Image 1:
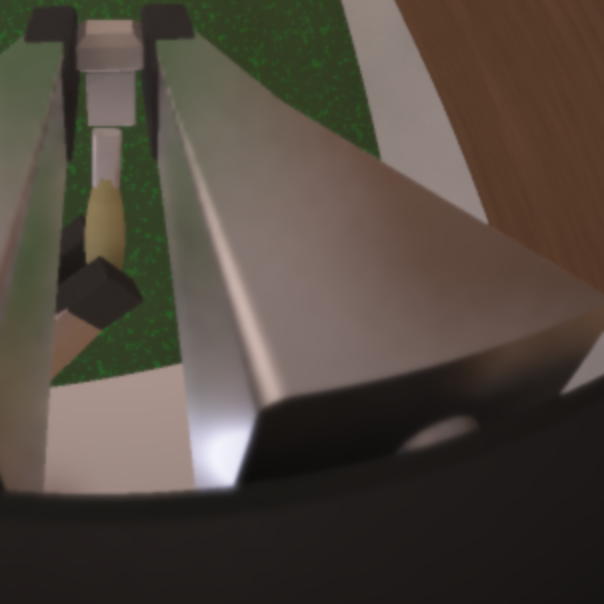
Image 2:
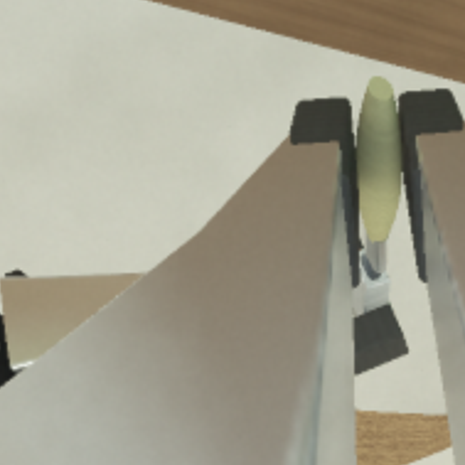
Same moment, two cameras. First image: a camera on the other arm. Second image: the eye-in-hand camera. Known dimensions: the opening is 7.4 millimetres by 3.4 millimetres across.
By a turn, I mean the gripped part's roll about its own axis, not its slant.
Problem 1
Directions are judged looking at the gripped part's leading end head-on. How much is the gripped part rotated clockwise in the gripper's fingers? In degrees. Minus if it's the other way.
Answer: +23.3

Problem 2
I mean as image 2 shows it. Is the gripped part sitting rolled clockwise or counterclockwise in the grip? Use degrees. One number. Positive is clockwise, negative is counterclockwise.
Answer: -23.3

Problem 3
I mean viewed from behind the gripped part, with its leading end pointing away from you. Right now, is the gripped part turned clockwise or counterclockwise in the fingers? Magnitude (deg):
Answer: counterclockwise, 23.3°

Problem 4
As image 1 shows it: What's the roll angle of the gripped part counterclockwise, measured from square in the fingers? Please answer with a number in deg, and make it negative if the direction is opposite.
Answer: -23.3
